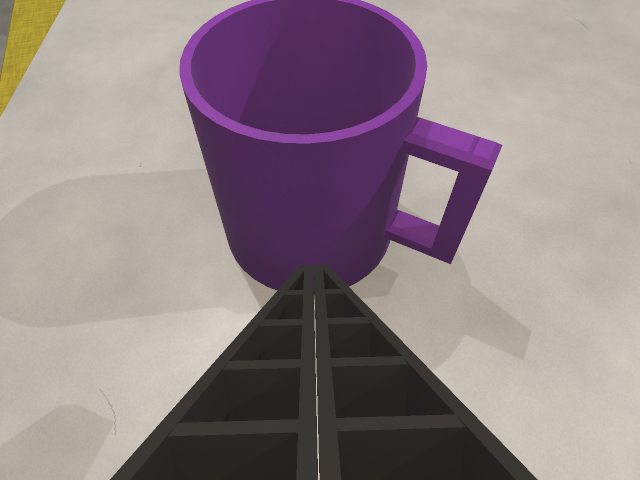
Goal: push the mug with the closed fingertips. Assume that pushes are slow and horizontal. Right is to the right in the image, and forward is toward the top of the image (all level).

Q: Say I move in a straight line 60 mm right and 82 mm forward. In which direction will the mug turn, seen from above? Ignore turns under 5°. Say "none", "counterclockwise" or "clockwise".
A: counterclockwise

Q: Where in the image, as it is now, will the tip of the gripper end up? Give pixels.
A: [485, 85]

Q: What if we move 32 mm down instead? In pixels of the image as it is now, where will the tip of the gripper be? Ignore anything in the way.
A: [315, 338]

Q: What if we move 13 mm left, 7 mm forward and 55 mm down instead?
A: [280, 346]

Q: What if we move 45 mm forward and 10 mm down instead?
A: [315, 183]

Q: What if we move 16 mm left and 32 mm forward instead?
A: [259, 194]

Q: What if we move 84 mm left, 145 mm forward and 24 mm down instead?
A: [139, 43]

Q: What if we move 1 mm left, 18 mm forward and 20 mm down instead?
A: [313, 268]
